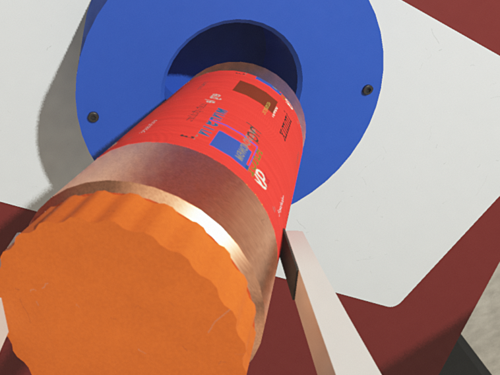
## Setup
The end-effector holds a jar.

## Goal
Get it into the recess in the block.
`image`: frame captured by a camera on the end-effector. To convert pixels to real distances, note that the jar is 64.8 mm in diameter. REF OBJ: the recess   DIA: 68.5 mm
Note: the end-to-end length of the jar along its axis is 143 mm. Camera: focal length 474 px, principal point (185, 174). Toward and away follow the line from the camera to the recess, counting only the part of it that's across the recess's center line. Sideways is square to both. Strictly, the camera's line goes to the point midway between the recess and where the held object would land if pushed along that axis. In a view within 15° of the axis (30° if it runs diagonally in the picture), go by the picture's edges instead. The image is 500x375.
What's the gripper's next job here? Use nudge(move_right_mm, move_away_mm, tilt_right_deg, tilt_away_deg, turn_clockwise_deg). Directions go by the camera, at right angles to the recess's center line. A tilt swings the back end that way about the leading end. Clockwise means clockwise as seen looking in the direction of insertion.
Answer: nudge(5.9, -9.7, 18, 18, 0)
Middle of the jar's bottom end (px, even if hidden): (237, 128)
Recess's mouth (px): (232, 92)
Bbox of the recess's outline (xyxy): [164, 23, 298, 151]
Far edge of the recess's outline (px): (258, 143)
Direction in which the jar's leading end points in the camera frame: [0.29, -0.41, 0.86]
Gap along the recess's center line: 16.7 mm
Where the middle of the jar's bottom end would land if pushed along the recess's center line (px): (230, 113)
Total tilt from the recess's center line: 26°
